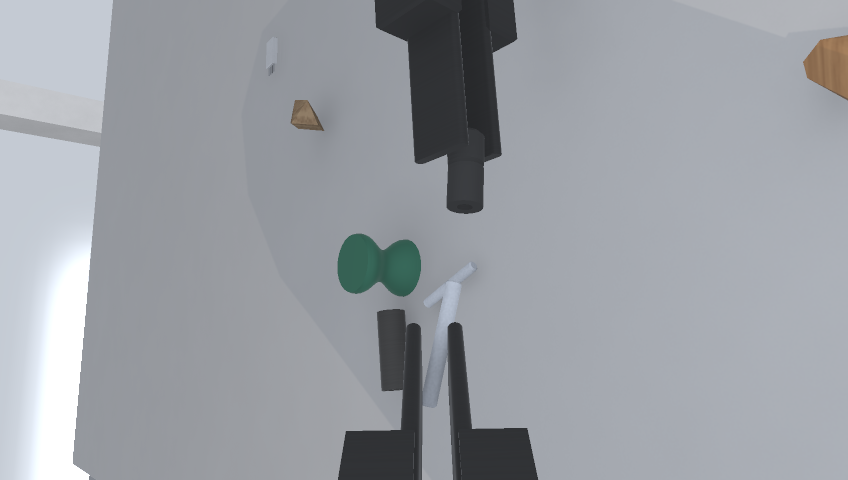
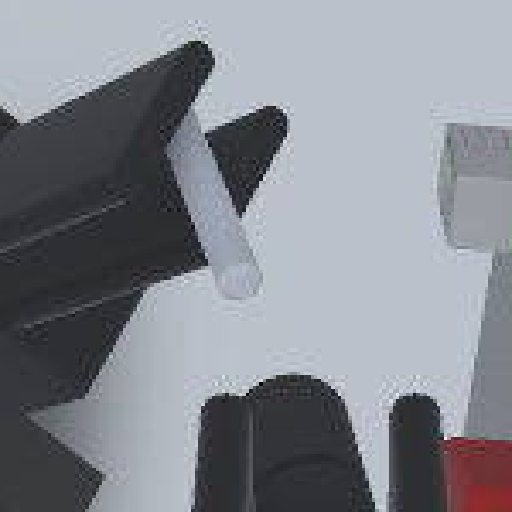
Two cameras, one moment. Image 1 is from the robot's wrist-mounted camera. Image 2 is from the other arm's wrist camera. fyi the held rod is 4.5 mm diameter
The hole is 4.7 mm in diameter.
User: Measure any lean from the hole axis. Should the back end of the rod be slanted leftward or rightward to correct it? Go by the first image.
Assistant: It should be slanted rightward.

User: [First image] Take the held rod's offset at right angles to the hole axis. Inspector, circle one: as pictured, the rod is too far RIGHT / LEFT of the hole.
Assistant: Left

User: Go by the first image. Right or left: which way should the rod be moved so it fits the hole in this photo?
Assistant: right

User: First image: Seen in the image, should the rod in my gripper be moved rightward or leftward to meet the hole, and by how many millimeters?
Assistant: Rightward, 2.2 mm
